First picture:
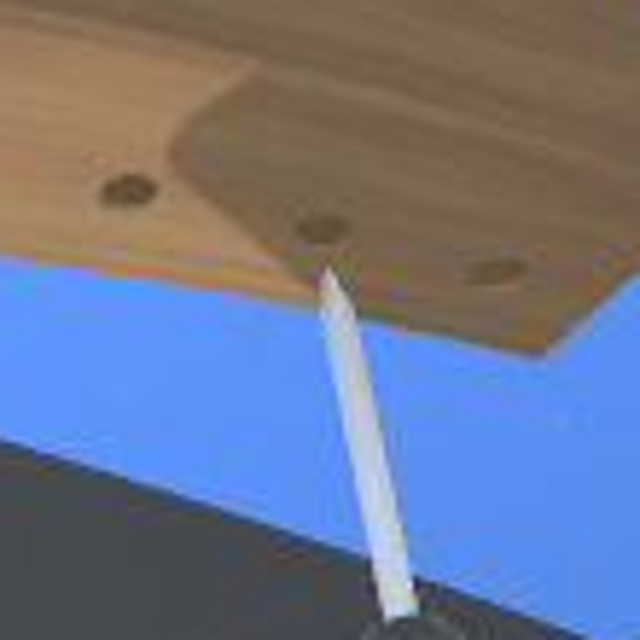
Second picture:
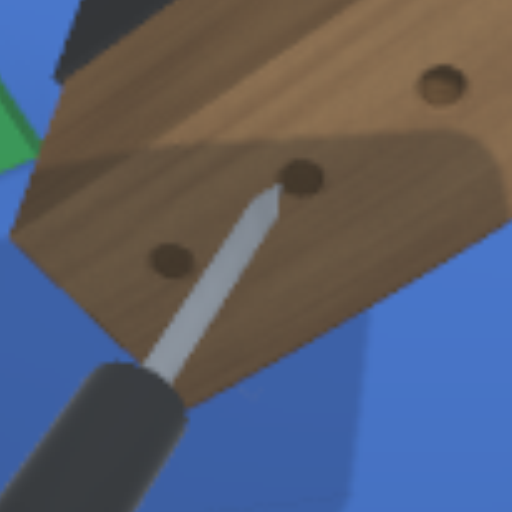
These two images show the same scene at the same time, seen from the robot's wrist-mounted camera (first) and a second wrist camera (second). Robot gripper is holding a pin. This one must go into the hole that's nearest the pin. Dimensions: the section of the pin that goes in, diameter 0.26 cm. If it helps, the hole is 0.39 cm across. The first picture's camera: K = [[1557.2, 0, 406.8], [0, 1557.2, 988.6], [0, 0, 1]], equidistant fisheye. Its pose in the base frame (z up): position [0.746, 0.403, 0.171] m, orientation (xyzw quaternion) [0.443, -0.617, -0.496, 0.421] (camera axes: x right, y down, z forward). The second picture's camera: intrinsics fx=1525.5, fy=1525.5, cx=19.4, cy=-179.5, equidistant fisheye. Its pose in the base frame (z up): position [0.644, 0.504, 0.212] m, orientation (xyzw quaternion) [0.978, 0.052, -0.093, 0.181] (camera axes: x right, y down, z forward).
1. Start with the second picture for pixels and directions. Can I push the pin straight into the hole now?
No. Tilt the pin's tail end 16° right, pivoting on its tip. Move the pin 2.0 mm right and 0.6 mm away from the camera. Then guide it straight in.
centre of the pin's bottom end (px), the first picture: (327, 268)
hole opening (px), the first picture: (324, 235)
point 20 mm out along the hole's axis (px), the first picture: (340, 459)
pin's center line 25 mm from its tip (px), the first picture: (393, 577)
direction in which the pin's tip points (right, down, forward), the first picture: [-0.20, -0.97, -0.11]
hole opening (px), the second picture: (301, 182)
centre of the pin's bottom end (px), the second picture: (278, 186)
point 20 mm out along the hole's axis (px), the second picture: (290, 323)
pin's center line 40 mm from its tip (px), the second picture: (74, 494)
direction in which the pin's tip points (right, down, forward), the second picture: [0.47, -0.34, 0.81]
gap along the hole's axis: 1.8 mm
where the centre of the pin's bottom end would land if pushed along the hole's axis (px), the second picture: (279, 174)
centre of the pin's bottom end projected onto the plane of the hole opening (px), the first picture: (326, 250)
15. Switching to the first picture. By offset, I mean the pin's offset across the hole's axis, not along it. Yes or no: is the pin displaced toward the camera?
No
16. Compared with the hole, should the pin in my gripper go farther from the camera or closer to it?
It should go closer to the camera.
